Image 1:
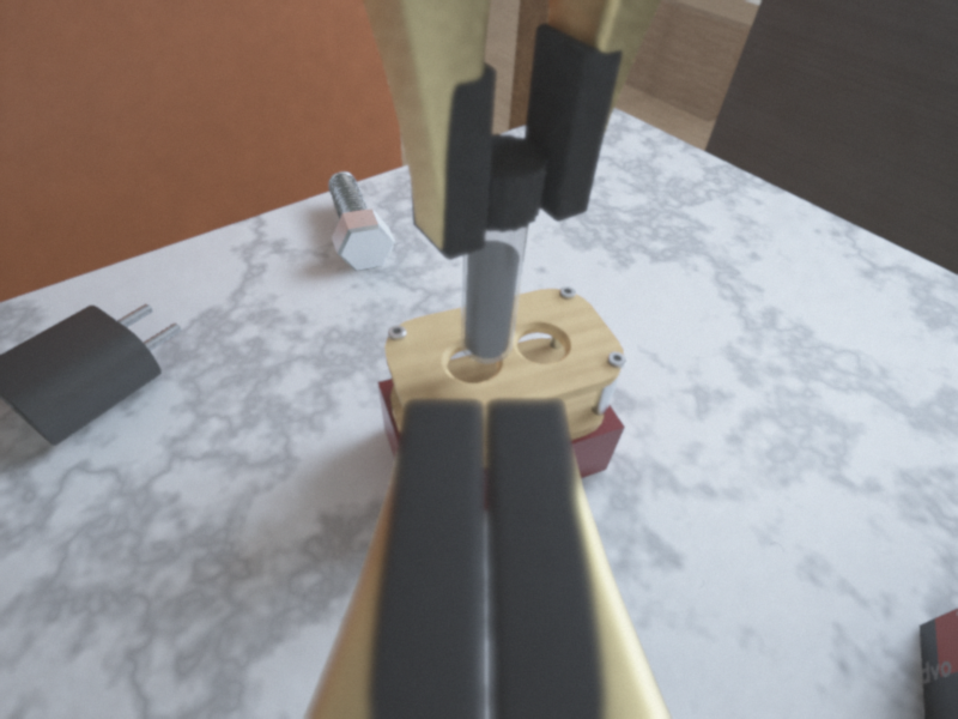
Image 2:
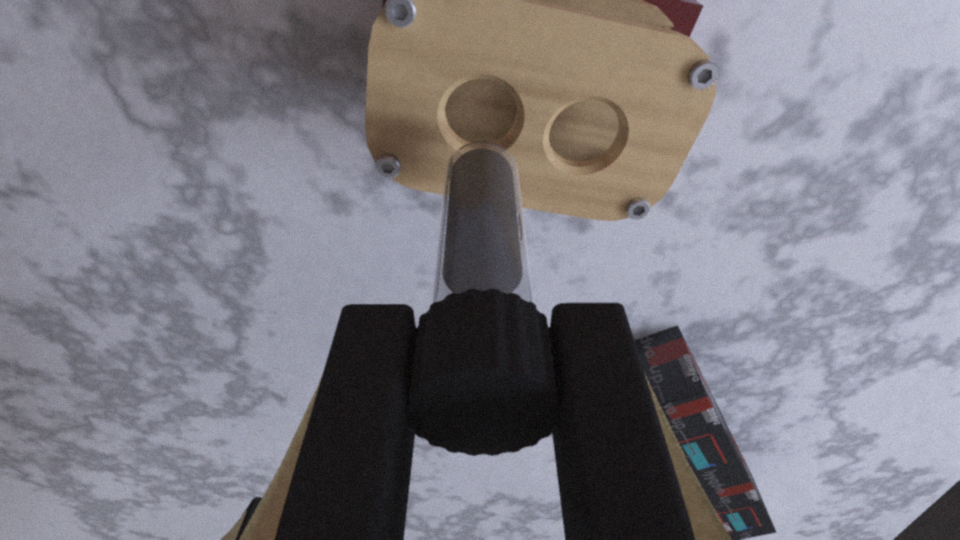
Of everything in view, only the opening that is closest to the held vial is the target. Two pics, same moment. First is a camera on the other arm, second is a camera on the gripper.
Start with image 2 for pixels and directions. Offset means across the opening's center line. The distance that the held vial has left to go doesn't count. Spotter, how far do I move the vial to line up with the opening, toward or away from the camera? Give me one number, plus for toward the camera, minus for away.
+6 mm
